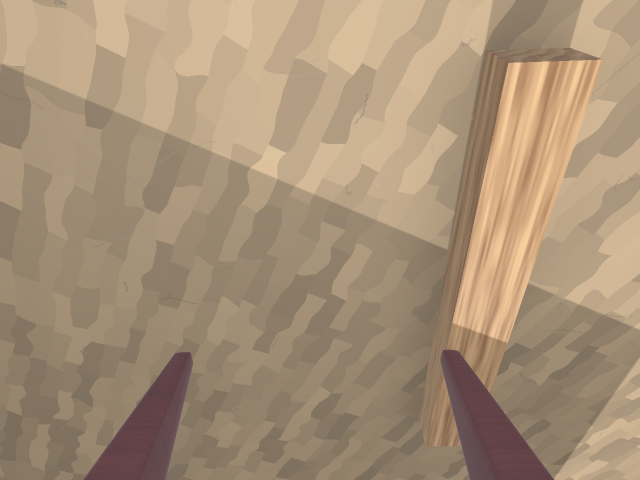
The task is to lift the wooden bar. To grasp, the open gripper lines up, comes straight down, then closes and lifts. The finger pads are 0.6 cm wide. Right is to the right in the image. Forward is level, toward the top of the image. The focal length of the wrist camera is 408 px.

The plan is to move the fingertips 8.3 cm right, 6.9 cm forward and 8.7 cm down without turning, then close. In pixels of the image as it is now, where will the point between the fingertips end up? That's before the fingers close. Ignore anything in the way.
(549, 29)

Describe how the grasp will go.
The fingers miss it, and close on air.

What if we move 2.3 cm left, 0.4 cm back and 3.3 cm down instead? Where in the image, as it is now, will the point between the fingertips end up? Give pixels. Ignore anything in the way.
(251, 287)

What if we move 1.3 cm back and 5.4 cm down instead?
(316, 268)
